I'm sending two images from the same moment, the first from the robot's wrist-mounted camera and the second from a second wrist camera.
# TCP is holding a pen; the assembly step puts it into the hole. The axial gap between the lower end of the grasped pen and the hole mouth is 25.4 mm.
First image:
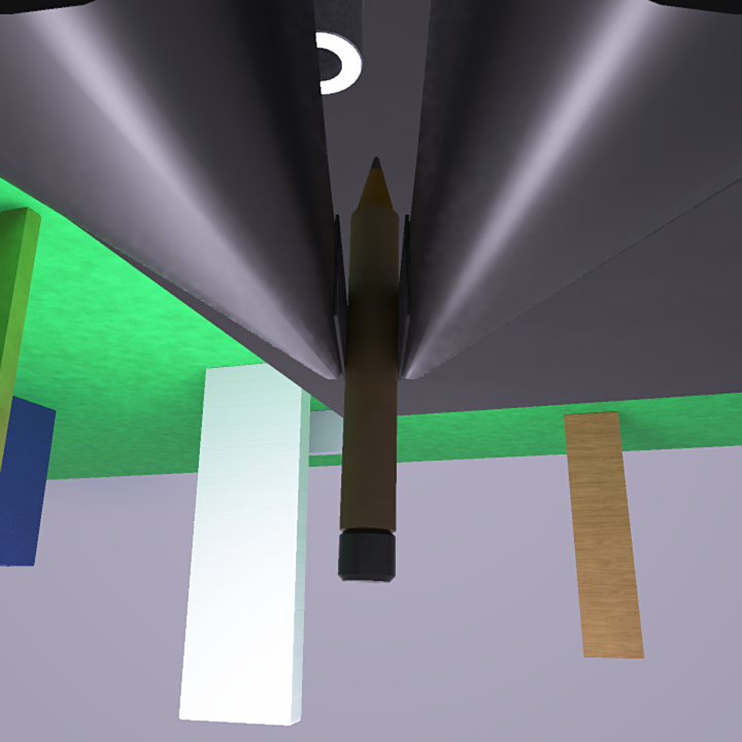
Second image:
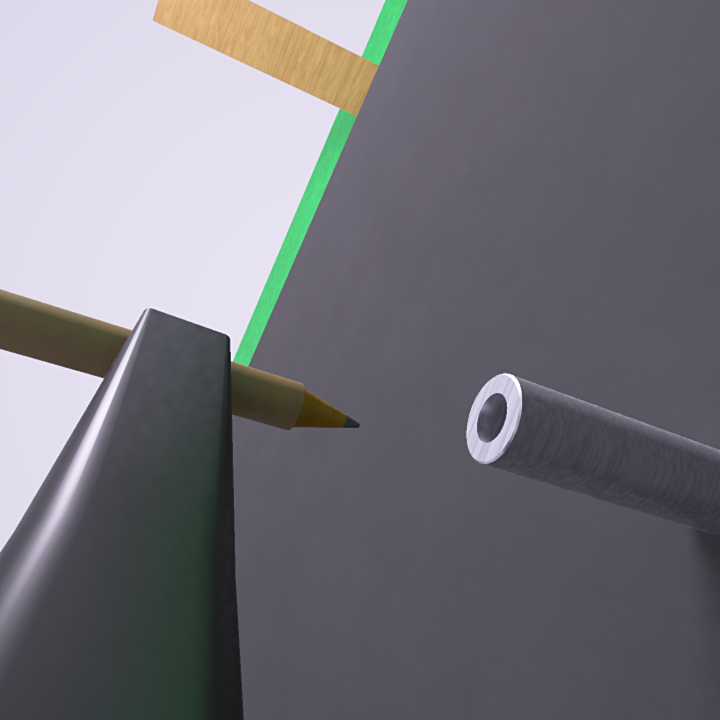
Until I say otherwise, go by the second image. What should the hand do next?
Shift the pen 10 mm toward the top of the picture and 8 mm toward the viewer. Then slide it straight in.

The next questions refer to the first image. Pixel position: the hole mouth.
(318, 64)

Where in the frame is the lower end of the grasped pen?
(376, 158)

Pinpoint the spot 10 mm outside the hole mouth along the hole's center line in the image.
(317, 101)

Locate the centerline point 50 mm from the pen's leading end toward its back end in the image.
(371, 377)

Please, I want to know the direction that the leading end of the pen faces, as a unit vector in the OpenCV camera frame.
[0.02, -0.94, 0.33]

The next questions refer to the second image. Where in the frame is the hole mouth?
(491, 417)

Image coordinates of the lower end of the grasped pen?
(358, 425)

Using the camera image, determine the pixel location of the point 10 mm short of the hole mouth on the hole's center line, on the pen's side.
(452, 404)

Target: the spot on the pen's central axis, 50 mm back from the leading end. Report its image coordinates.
(122, 355)

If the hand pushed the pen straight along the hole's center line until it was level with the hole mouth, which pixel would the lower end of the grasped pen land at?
(459, 456)

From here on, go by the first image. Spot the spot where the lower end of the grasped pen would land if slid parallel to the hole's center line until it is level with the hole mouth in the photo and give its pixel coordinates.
(376, 61)
